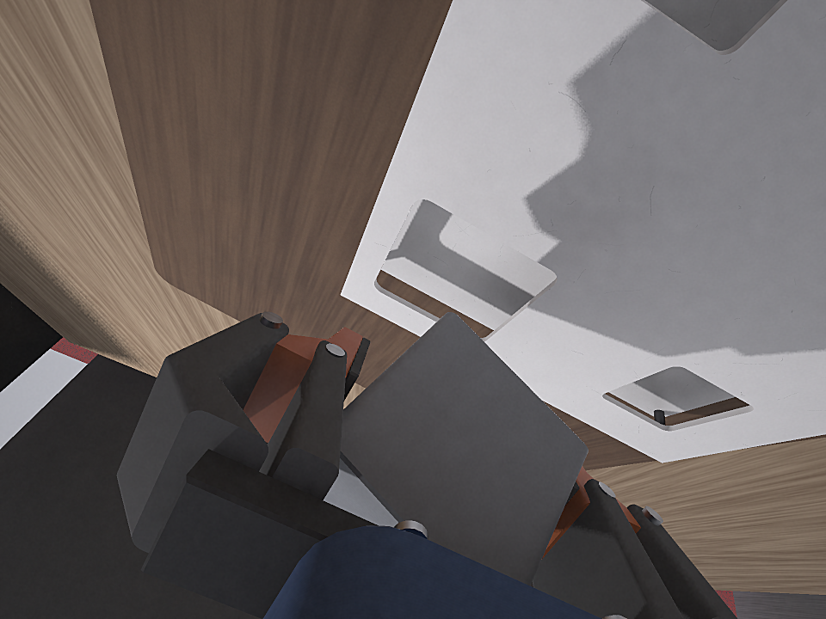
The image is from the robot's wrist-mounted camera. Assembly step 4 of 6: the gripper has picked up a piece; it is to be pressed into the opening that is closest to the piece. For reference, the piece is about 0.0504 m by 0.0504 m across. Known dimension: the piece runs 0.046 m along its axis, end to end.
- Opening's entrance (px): [454, 283]
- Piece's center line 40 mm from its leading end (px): [387, 513]
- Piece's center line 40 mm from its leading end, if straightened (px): [435, 548]
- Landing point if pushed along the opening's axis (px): [497, 302]
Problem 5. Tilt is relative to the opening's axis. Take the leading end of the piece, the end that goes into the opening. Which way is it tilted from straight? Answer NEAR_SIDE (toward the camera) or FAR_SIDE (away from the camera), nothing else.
FAR_SIDE
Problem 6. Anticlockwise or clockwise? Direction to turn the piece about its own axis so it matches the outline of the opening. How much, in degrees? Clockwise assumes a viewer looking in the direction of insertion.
Anticlockwise, 1°
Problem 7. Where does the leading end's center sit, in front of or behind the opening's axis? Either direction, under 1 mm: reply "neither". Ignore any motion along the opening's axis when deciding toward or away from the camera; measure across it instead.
Behind
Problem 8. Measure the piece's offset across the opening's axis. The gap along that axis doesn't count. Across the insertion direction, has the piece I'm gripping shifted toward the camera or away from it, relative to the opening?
It has shifted away from the camera.
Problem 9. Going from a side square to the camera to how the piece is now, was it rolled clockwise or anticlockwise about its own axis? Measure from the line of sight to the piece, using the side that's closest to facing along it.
Clockwise
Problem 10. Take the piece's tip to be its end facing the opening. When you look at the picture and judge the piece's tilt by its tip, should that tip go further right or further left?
The tip should go further left.
